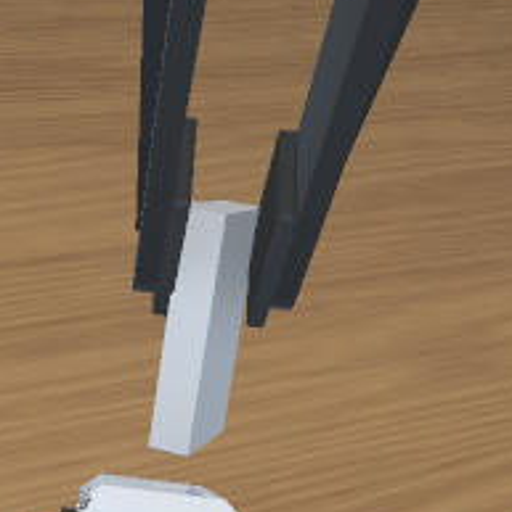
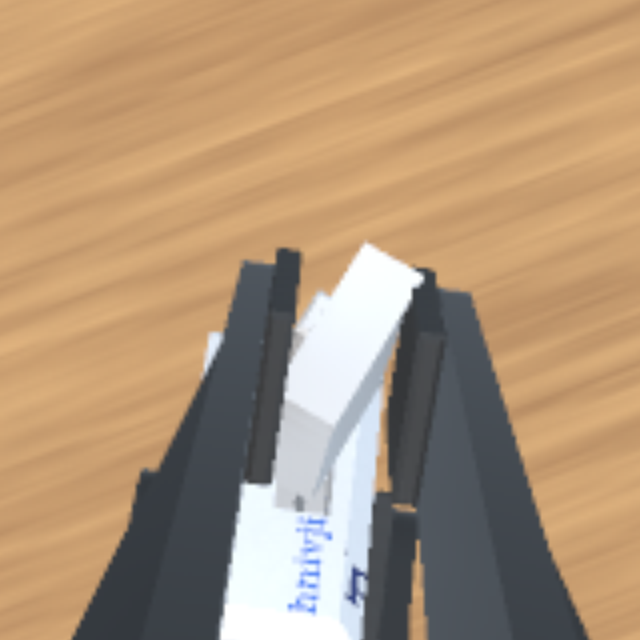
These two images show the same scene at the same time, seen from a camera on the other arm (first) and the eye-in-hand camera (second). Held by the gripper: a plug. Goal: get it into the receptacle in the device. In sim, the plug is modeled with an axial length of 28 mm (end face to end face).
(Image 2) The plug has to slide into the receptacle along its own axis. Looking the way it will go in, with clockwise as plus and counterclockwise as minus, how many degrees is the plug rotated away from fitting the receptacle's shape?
+23°

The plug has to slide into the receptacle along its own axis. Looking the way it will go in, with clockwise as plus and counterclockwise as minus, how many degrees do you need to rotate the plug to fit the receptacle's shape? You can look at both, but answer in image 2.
-23°

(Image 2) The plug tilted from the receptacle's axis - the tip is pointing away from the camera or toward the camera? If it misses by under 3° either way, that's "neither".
away

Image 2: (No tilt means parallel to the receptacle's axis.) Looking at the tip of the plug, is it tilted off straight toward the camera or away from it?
Away

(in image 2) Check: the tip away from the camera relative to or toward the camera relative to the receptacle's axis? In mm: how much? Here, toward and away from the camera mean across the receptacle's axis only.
toward, 1.2 mm

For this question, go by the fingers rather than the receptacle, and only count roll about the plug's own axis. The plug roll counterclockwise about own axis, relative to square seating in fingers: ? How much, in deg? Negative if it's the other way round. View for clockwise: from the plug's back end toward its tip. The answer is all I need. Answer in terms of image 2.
-23

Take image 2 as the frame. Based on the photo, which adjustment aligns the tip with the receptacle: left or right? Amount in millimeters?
left, 0.9 mm

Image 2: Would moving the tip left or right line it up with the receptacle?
left
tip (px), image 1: (186, 440)
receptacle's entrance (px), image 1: (173, 486)
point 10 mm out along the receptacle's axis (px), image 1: (183, 407)
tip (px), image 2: (322, 431)
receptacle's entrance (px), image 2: (308, 452)
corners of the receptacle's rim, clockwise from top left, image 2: (288, 391), (341, 399), (329, 515), (273, 507)
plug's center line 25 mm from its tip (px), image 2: (346, 346)
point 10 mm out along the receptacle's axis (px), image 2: (319, 394)
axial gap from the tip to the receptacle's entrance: 5.9 mm
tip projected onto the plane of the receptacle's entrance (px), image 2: (315, 464)
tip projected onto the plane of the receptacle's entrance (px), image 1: (180, 488)

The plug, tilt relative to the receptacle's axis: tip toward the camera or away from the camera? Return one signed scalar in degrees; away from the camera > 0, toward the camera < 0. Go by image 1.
+17
